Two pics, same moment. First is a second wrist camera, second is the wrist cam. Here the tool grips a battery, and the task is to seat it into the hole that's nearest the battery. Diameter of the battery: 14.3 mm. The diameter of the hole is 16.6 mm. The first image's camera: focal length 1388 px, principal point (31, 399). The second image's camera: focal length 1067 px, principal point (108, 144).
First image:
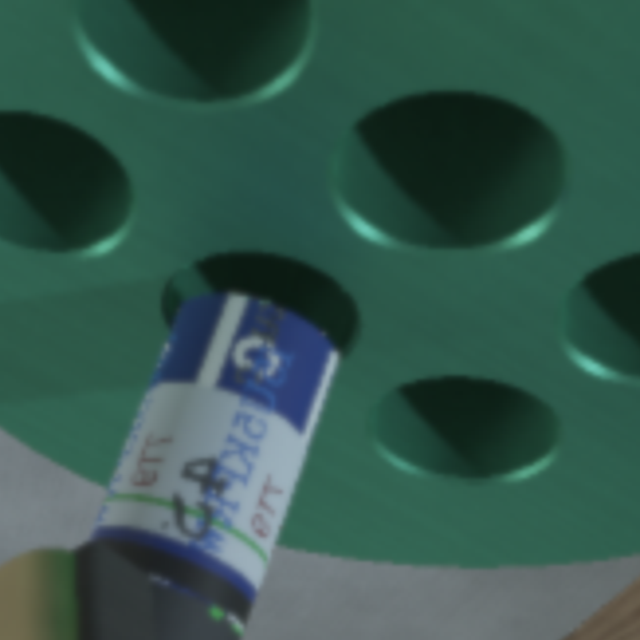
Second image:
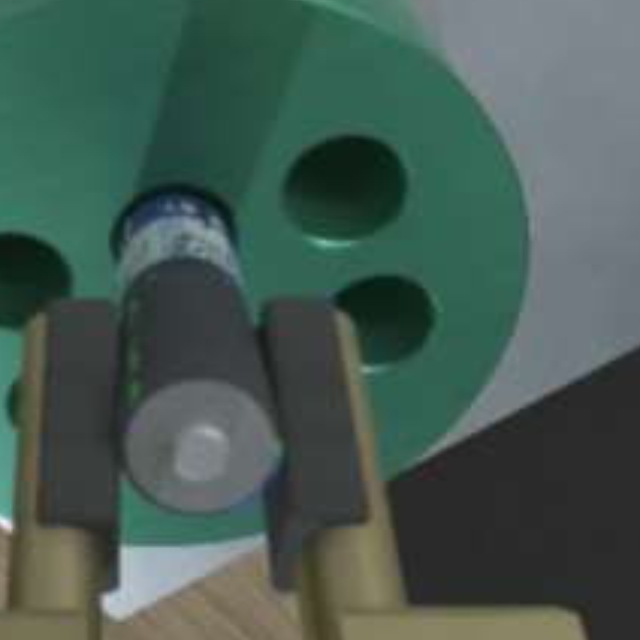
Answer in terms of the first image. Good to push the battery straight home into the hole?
No. Tilt the battery's rear end 8.8° to the right and 11.8° nearer to the camera, pivoting on its tip. Then slide it straight in.
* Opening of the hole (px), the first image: (259, 318)
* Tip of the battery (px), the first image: (257, 335)
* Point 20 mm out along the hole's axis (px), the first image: (223, 514)
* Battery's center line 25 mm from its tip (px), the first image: (160, 599)
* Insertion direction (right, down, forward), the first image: [0.23, -0.81, 0.54]
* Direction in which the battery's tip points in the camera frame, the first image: [0.37, -0.87, 0.33]
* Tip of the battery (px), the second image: (174, 246)
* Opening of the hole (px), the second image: (174, 239)
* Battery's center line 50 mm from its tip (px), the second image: (200, 447)
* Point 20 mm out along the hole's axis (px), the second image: (189, 336)
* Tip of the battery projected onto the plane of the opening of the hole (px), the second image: (173, 238)
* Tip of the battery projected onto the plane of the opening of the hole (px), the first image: (260, 319)

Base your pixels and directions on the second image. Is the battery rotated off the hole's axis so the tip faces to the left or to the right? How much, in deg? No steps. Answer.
Right, 0.4°

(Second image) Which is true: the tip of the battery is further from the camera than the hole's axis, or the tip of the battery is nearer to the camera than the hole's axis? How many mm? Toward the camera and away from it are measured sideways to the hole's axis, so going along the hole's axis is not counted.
Nearer, 0.1 mm
